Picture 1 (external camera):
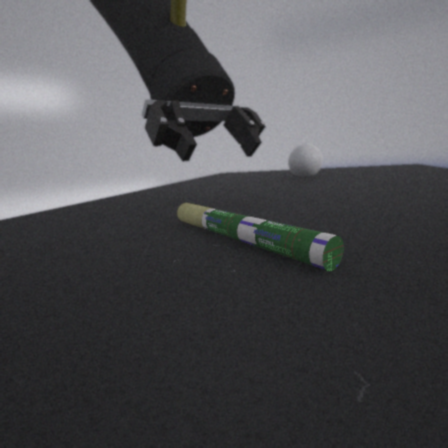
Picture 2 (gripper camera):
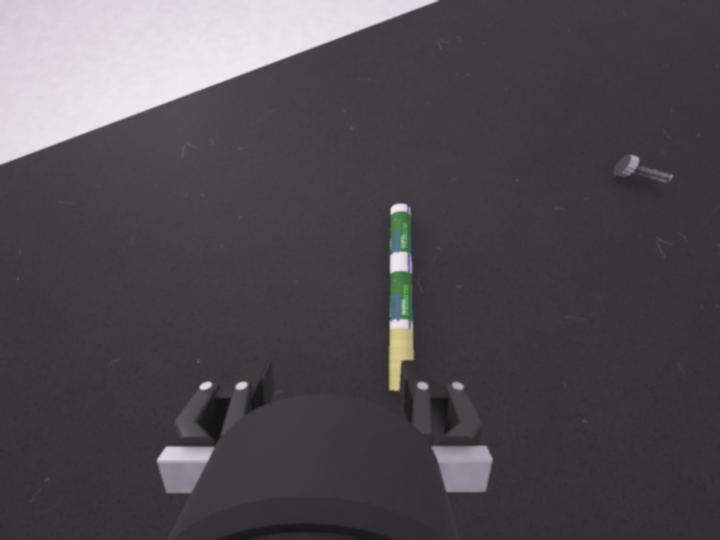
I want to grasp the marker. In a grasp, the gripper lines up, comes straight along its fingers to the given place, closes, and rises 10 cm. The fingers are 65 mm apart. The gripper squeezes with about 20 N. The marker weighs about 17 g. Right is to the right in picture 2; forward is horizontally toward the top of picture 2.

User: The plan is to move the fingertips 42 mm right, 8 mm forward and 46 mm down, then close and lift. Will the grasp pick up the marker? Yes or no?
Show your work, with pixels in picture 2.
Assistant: Open fingertips: (355, 364) and (452, 364)
Their height above the table: 11 mm
Way in: clear.
The fingers overlap it by 14 mm from their tips.
Width at the pads: 15 mm
Once gripped, the pads press on it head-on.
Weight: about 17 g
Center of mass: (401, 289)
The pads can hold that.
Answer: Yes
